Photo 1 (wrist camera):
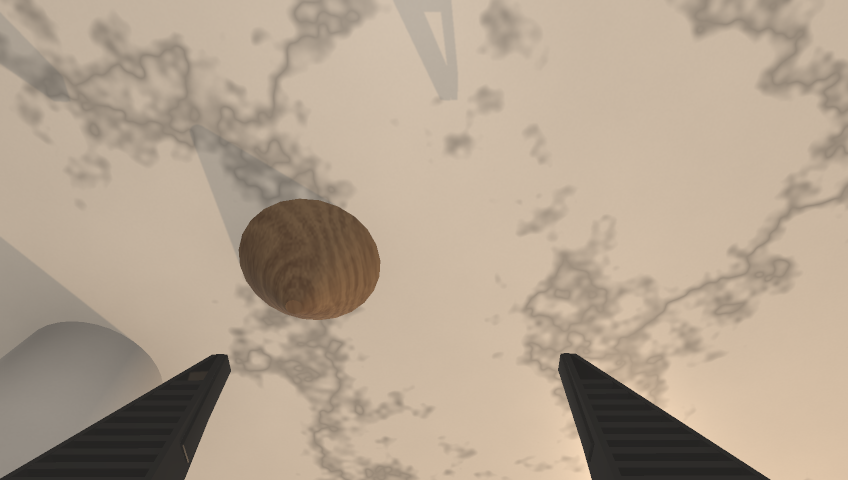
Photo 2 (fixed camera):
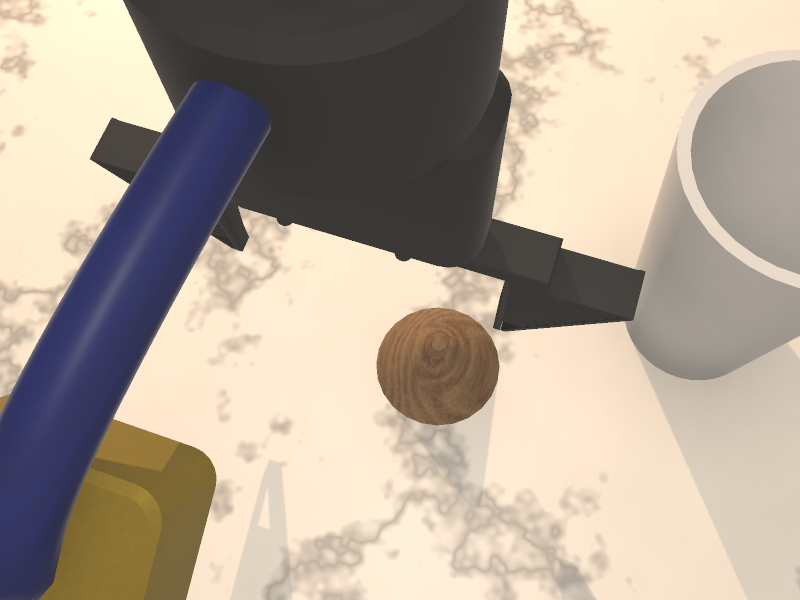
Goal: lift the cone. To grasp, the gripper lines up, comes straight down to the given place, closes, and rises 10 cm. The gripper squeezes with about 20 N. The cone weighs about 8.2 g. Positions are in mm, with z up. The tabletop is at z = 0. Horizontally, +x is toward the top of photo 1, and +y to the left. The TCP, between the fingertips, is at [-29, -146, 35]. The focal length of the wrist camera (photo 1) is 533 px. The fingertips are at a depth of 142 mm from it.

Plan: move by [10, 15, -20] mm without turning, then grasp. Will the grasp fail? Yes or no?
Yes

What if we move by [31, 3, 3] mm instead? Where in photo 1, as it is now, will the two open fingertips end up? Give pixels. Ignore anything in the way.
[191, 270] and [565, 269]

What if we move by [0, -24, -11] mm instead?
[325, 336] and [634, 336]

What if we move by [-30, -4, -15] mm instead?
[274, 402] and [551, 402]

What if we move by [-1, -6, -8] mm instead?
[261, 346] and [574, 345]

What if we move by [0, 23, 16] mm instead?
[112, 407] and [478, 406]

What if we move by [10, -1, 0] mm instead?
[227, 332] and [569, 331]

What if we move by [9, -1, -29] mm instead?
[258, 275] and [544, 274]
